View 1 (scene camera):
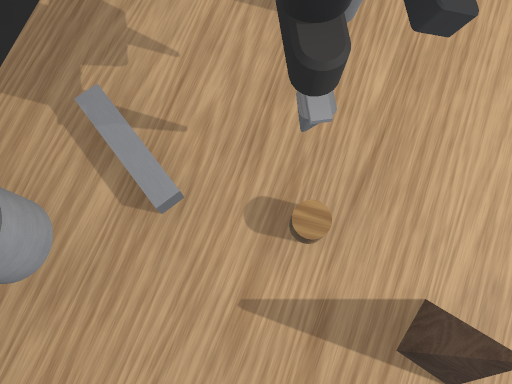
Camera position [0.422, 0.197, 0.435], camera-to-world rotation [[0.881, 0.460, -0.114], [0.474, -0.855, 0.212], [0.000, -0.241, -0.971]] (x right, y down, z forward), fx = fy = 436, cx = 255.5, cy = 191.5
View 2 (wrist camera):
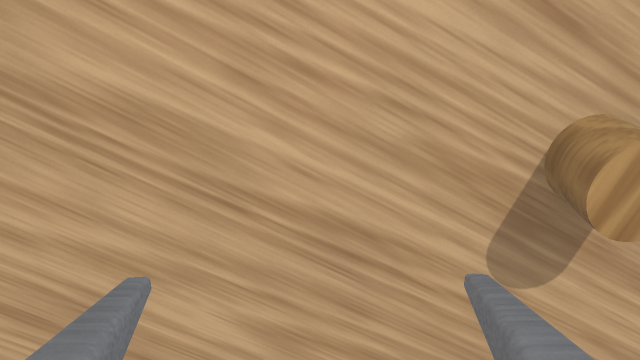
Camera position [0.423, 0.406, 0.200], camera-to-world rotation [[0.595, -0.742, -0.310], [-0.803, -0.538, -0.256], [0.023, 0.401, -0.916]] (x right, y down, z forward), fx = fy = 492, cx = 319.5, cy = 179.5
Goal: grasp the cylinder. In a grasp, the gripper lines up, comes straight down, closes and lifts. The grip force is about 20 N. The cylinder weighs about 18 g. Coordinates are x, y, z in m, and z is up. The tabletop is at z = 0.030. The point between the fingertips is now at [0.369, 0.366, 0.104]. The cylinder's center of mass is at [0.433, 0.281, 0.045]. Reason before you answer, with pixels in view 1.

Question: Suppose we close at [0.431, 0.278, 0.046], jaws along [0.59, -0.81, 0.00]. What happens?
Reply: Open fingertips: [300, 185] and [314, 264]
Their height above the table: 0.016 m
Way in: clear.
The fingers overlap it by 0.015 m from their tips.
Width at the pads: 0.034 m
Once gripped, the pads press on it head-on.
Weight: about 18 g
Center of mass: [309, 222], 0.002 m horizontally from the middle of where it's gripped
The pads can hold that.
Answer: It's held firmly, and lifts cleanly.
